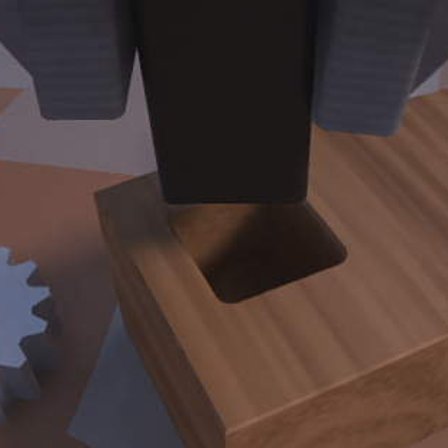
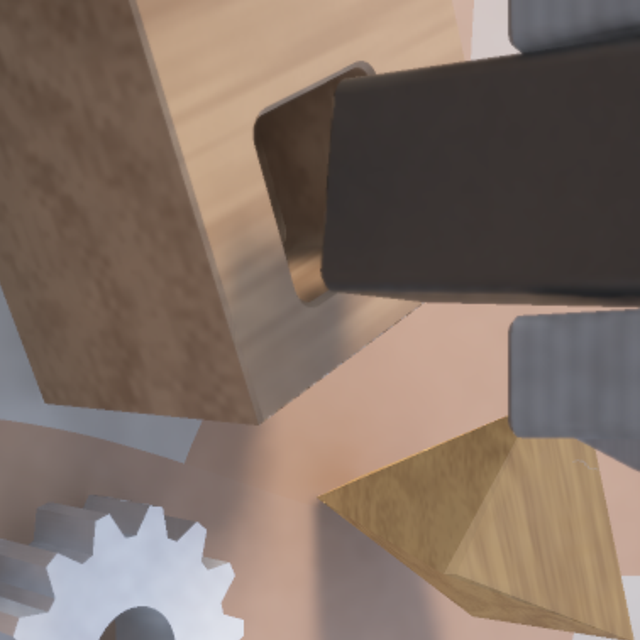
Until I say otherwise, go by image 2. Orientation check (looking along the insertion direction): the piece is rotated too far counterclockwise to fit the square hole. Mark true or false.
False
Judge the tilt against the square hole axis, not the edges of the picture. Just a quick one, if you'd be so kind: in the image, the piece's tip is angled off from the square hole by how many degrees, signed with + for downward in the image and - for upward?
-2°
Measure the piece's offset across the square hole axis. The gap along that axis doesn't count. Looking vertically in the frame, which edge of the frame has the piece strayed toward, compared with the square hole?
The bottom edge
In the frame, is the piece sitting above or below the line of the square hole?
Below
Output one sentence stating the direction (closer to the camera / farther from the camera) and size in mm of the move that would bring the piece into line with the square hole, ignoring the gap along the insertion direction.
Move it 5 mm farther from the camera.
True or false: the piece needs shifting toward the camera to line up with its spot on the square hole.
False
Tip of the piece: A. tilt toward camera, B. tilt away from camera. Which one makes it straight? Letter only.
B
